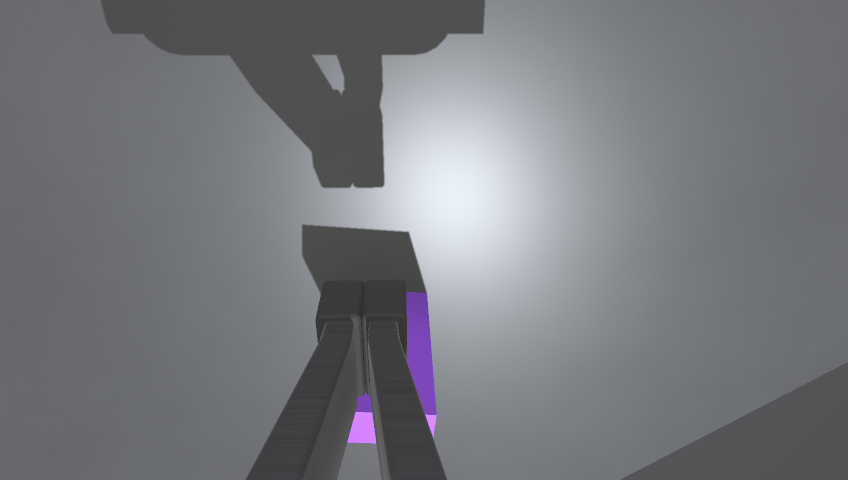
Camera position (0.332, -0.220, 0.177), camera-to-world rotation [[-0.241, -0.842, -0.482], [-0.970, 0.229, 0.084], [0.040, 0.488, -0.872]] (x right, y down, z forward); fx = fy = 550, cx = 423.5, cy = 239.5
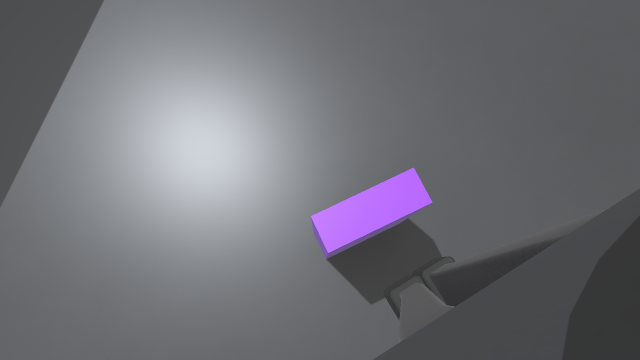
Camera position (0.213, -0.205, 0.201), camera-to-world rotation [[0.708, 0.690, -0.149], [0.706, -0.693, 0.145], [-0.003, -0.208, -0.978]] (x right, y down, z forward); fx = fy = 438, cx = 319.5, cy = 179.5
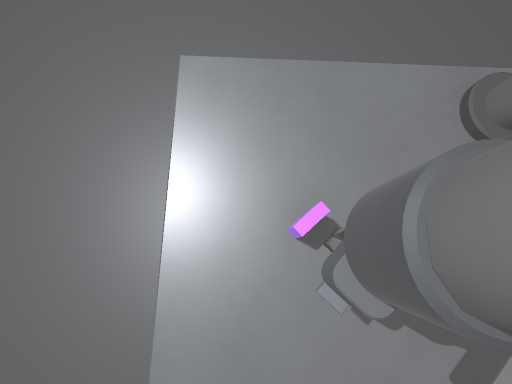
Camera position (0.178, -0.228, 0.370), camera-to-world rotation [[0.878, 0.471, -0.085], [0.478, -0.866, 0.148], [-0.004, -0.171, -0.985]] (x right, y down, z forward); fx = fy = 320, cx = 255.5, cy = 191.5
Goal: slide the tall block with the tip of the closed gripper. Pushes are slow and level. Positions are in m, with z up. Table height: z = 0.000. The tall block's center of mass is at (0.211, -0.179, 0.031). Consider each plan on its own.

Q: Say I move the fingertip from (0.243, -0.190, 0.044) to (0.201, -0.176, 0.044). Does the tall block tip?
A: Yes.

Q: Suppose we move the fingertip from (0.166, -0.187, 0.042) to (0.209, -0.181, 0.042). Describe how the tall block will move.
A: It starts to tip over.
